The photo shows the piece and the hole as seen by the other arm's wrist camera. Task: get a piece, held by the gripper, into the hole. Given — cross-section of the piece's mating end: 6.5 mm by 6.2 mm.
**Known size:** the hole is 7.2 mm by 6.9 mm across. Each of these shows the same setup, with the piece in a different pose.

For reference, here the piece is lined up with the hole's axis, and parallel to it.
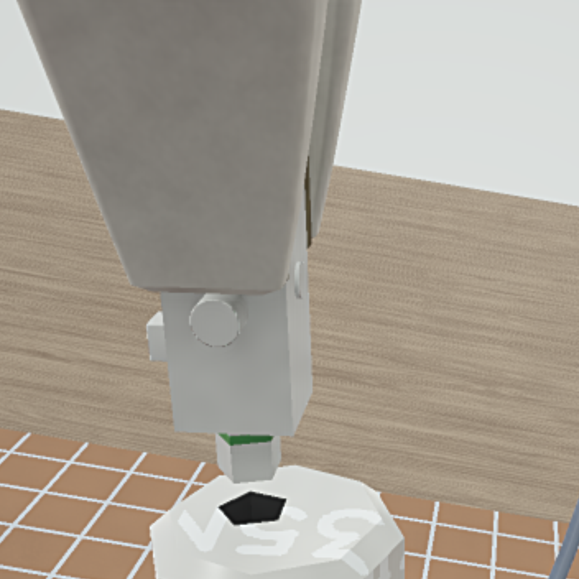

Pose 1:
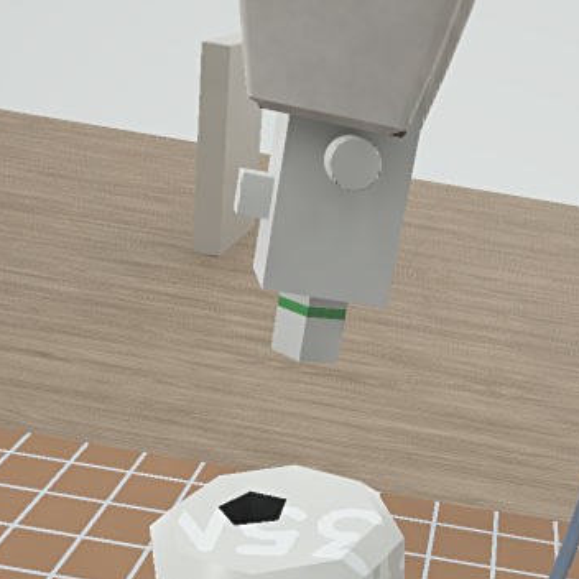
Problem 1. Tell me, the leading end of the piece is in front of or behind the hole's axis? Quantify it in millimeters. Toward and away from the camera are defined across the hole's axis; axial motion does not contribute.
In front, 1.5 mm

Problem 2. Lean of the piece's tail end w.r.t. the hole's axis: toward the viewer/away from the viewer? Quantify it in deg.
Away, 7 deg

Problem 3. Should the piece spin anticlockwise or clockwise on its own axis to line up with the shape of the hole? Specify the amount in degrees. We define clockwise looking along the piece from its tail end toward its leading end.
Clockwise, 16 deg
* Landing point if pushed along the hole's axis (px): (312, 511)

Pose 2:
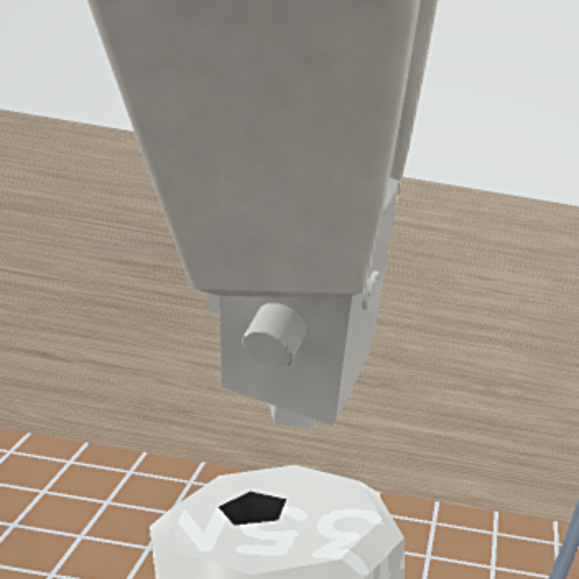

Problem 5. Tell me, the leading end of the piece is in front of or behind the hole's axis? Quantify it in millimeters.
Behind, 2.3 mm

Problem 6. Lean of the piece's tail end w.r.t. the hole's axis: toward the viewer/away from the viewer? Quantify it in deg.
Toward, 30 deg

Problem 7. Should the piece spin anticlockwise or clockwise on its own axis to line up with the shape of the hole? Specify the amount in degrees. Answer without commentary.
Anticlockwise, 11 deg
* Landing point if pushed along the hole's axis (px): (300, 494)

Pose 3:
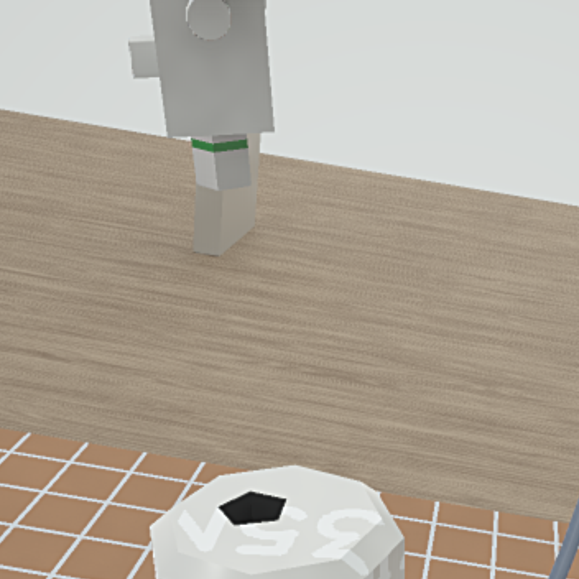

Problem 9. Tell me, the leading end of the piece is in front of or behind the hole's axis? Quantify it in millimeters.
Behind, 26.3 mm

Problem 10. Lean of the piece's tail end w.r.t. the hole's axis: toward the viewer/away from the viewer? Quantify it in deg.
Toward, 3 deg

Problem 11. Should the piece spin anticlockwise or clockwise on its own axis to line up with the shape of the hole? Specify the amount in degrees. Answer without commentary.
Clockwise, 15 deg
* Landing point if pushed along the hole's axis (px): (242, 406)

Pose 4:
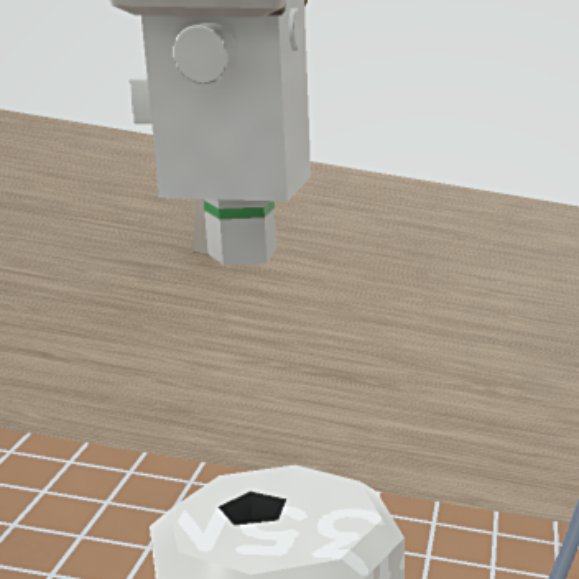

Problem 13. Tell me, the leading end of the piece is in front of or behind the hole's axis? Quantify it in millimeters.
Behind, 1.7 mm

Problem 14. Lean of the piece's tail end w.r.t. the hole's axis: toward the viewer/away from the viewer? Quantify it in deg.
0 deg

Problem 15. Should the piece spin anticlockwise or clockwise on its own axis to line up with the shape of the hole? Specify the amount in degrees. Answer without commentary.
Anticlockwise, 1 deg
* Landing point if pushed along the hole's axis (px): (259, 499)

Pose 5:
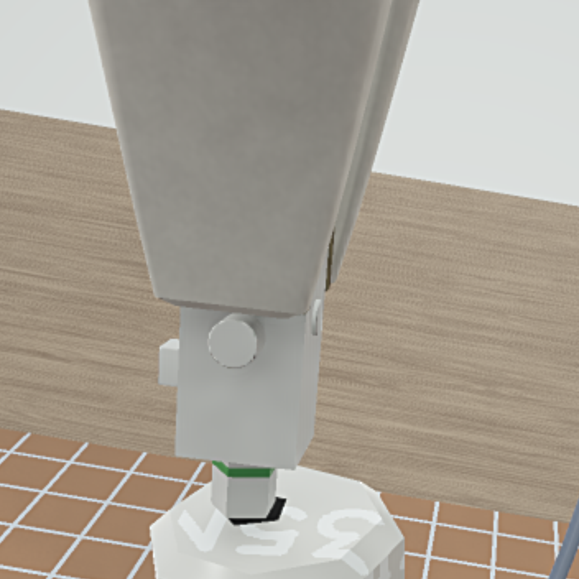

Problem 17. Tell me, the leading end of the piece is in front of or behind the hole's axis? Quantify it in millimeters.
In front, 2.6 mm

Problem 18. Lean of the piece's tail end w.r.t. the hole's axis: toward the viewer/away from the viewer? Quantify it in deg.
Away, 7 deg

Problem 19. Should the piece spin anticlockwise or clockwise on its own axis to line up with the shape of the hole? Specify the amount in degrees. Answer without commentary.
0 deg
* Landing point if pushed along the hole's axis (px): (245, 521)

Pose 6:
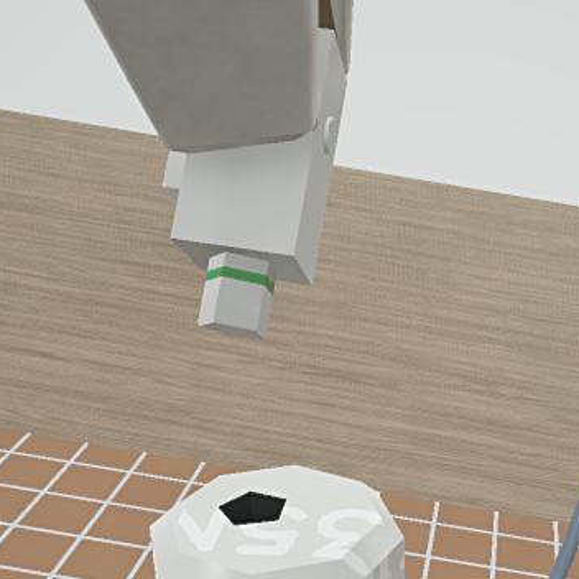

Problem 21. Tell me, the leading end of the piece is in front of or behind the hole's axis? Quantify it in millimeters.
In front, 1.3 mm

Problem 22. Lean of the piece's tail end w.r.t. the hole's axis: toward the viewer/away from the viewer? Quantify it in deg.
Away, 30 deg

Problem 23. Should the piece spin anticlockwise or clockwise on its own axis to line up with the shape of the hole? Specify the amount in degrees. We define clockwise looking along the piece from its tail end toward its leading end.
Anticlockwise, 1 deg
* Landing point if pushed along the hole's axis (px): (245, 515)

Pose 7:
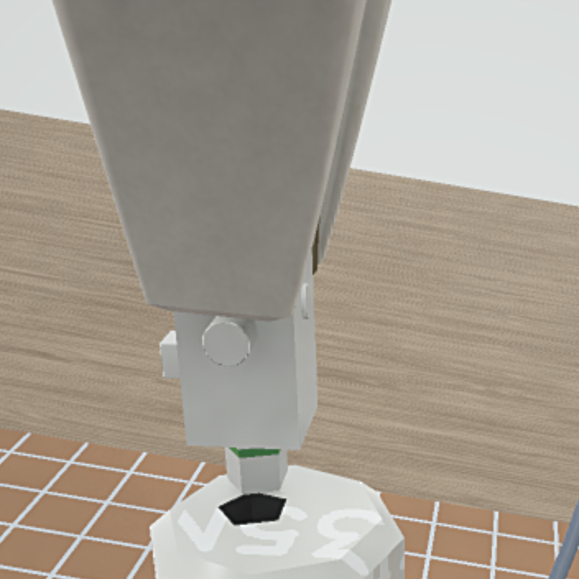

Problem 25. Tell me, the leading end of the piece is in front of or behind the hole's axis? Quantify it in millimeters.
Behind, 3.7 mm

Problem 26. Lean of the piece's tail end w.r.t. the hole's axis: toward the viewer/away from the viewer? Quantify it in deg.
0 deg

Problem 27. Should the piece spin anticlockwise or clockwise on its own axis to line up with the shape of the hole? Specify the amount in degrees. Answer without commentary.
0 deg
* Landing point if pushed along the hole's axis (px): (259, 490)
